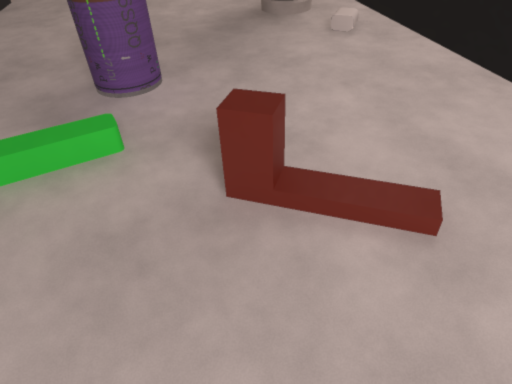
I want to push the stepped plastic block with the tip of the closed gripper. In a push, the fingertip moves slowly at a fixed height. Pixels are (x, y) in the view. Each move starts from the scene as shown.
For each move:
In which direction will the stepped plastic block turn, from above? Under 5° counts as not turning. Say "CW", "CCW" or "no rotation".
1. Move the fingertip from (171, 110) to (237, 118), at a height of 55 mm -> no rotation
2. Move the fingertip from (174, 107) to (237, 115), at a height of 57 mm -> no rotation
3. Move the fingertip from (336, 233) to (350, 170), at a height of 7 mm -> CCW
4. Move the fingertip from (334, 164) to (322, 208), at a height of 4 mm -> CW
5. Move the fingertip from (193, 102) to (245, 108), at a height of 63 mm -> no rotation
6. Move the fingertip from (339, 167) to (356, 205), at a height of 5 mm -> CW
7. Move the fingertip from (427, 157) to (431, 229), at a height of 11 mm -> CW
